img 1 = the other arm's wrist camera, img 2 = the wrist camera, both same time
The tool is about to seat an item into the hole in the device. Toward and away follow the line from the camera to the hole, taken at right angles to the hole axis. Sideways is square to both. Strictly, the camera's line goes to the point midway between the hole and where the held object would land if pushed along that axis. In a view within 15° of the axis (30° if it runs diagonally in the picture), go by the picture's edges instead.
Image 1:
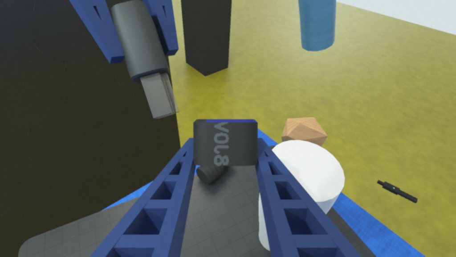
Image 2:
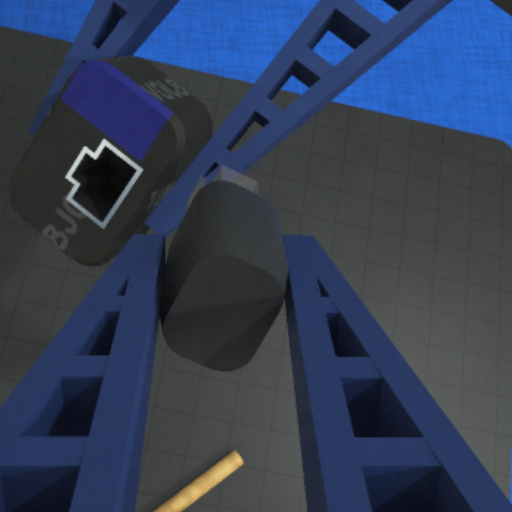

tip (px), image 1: (165, 116)
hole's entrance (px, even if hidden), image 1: (216, 120)
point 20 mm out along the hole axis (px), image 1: (216, 73)
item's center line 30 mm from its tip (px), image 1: (139, 37)
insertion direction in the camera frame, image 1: [0.00, 1.00, 0.01]
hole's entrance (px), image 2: (103, 184)
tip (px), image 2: (224, 202)
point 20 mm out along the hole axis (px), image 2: (45, 212)
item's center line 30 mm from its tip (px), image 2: (223, 280)
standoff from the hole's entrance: 1.2 mm
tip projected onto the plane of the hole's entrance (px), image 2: (226, 200)
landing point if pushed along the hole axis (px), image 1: (165, 119)
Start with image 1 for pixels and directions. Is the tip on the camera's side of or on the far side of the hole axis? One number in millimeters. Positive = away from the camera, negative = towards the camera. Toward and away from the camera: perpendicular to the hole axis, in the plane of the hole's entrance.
-8.9
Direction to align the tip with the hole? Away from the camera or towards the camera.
away
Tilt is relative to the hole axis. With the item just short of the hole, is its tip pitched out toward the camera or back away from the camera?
Back away from the camera
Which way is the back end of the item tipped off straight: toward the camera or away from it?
The back end is tipped toward the camera.
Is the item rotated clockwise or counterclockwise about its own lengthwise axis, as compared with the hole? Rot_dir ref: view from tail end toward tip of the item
counterclockwise
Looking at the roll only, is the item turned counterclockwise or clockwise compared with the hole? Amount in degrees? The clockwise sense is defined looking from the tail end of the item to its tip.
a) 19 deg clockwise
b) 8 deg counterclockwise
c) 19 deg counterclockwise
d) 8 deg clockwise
b
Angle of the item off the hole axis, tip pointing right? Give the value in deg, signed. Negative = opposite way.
+17
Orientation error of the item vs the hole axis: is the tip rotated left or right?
right
